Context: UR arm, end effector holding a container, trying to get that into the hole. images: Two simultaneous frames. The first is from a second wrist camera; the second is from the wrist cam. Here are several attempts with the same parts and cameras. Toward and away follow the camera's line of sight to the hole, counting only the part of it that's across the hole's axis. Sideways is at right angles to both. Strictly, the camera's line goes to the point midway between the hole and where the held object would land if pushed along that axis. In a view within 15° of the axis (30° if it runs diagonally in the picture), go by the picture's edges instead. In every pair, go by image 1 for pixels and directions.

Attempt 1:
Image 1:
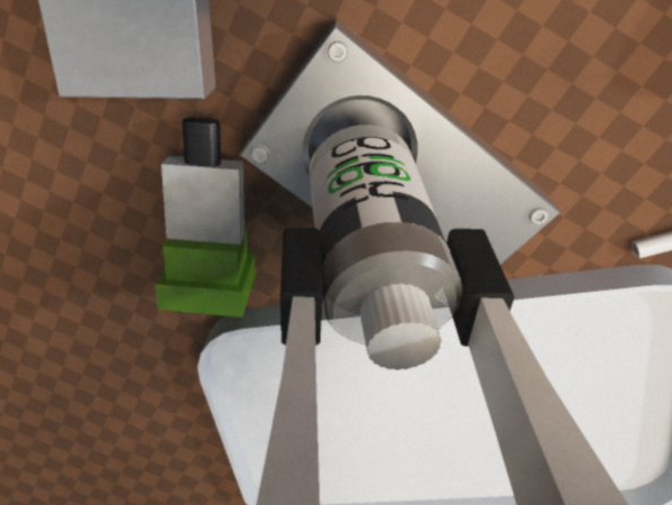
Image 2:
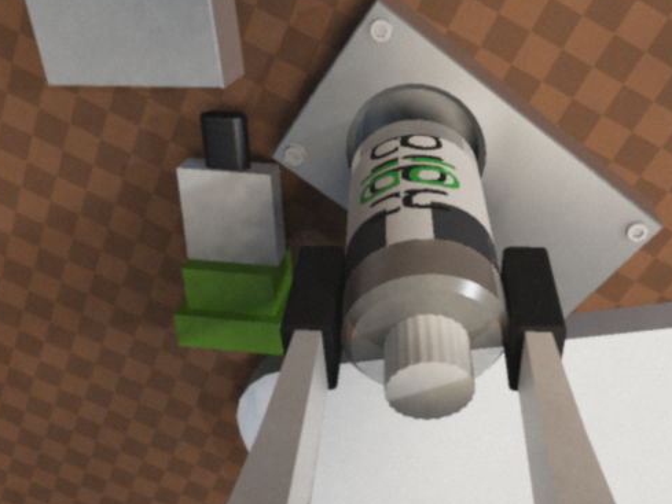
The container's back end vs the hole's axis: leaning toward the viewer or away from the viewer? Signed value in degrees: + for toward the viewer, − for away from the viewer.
-12
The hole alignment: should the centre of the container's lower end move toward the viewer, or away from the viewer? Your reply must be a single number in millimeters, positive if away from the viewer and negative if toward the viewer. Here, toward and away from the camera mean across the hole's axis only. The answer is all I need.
-3
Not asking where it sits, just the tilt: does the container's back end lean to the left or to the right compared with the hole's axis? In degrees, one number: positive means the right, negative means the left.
+7
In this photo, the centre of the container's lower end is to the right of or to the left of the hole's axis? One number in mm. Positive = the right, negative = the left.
0
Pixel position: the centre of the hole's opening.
(359, 152)
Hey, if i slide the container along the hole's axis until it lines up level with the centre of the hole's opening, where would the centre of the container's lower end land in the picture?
(359, 161)
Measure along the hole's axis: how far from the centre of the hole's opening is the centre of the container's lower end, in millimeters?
6 mm

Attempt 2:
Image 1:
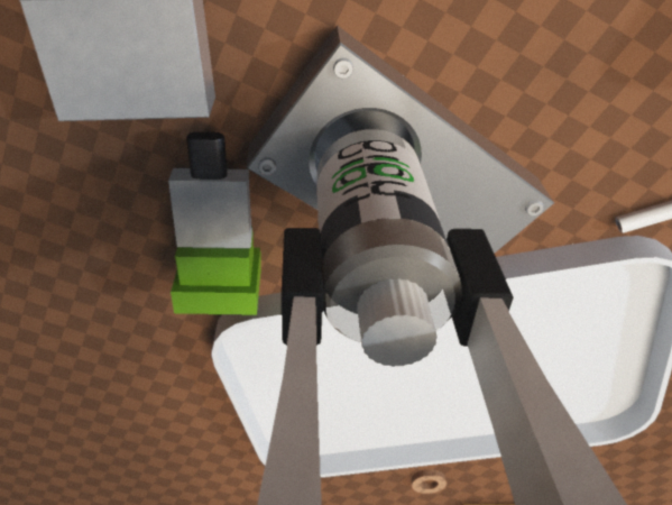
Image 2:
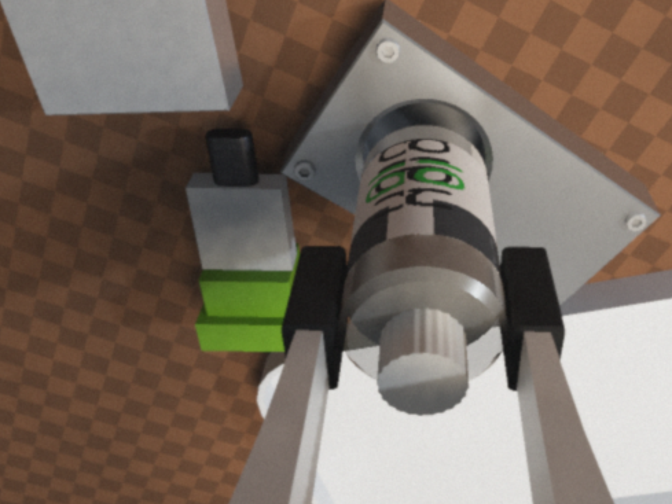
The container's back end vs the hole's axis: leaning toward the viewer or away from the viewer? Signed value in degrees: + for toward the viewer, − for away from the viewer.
0
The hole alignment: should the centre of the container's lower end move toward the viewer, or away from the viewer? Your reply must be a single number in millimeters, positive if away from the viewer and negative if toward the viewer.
0
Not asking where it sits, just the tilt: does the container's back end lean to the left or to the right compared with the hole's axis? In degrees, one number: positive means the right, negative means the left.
0
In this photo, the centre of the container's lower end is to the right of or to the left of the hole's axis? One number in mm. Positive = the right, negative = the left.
0
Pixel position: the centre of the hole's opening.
(364, 160)
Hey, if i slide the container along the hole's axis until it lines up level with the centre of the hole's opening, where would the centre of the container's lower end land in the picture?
(364, 160)
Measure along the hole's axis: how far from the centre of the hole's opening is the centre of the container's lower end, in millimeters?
9 mm

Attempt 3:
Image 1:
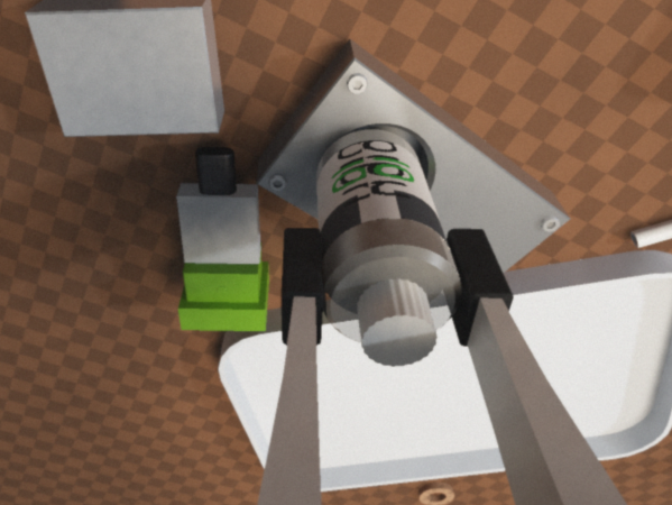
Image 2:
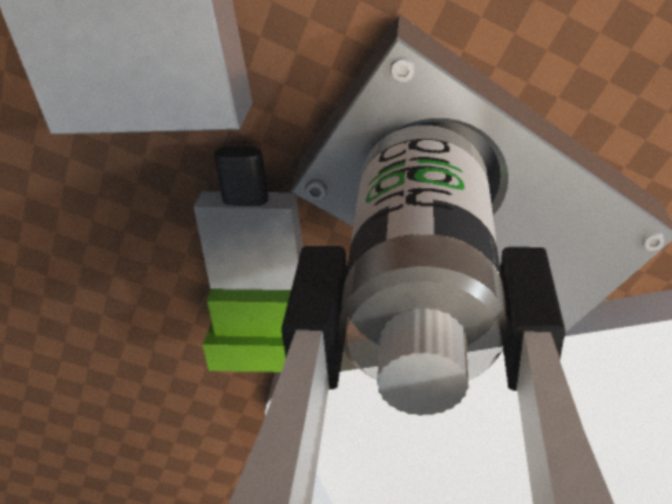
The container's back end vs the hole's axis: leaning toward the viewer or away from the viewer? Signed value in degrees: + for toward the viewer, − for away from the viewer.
0
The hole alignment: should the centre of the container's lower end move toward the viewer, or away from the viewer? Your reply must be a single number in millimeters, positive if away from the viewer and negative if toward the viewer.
+3
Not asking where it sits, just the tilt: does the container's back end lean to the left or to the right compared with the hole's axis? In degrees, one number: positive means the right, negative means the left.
0
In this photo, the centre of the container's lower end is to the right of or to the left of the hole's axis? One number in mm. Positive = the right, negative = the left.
-3
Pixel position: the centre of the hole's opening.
(377, 176)
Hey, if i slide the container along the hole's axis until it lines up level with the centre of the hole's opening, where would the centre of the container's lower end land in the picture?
(366, 170)
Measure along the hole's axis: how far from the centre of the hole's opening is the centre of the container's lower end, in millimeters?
2 mm

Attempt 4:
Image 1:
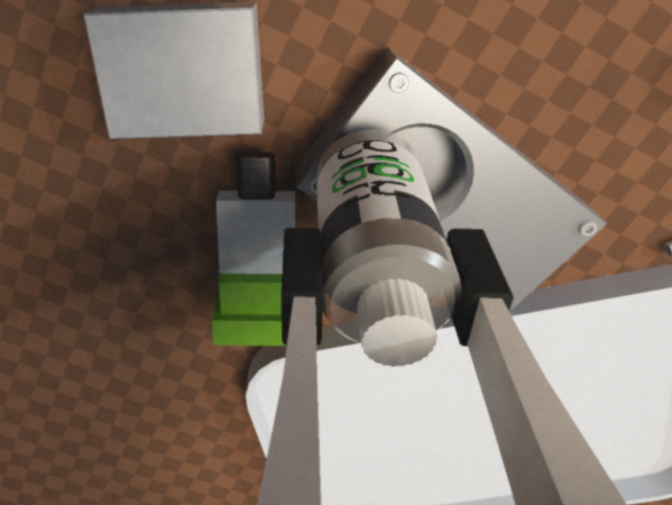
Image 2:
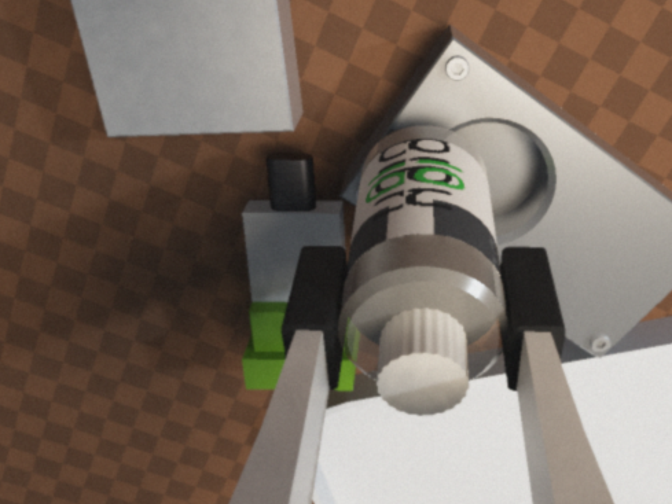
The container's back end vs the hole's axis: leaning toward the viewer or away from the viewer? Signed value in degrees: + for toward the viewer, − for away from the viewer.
-7
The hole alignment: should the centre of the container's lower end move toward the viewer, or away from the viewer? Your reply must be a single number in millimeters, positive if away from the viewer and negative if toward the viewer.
+11
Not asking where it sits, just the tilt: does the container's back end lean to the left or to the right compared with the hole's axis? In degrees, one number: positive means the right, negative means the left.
-4
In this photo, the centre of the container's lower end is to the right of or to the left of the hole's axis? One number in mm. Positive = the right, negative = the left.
-15
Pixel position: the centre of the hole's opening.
(416, 178)
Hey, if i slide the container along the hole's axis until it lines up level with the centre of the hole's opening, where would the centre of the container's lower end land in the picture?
(366, 169)
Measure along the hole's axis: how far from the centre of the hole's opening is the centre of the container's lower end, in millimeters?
4 mm
